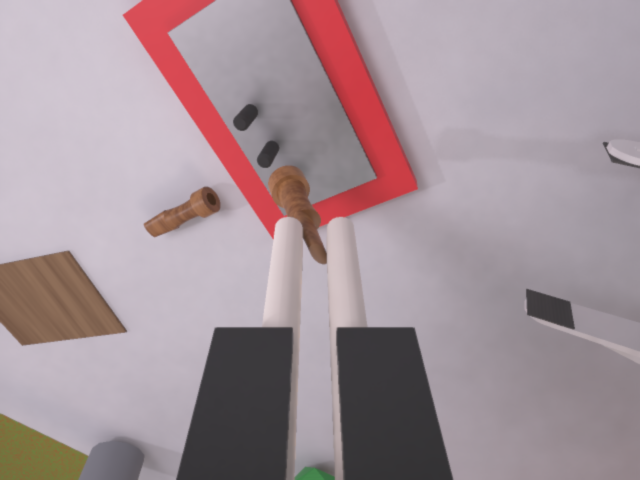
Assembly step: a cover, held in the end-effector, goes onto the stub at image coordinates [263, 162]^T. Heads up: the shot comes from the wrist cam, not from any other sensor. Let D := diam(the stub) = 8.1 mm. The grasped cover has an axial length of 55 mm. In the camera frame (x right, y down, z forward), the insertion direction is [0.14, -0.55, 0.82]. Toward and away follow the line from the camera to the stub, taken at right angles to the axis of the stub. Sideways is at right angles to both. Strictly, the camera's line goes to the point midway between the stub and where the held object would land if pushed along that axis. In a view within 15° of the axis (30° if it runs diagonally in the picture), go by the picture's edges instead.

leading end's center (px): [286, 182]
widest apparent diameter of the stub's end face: 11 px
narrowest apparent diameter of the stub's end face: 9 px
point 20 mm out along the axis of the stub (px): [253, 179]
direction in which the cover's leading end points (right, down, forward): [-0.27, -0.59, 0.76]
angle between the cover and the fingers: 16°
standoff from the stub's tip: 18.2 mm
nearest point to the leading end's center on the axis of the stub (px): [254, 177]
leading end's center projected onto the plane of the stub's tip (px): [293, 166]
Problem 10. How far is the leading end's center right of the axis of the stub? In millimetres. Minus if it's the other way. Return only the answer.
+14.2
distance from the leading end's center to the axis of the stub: 15.4 mm
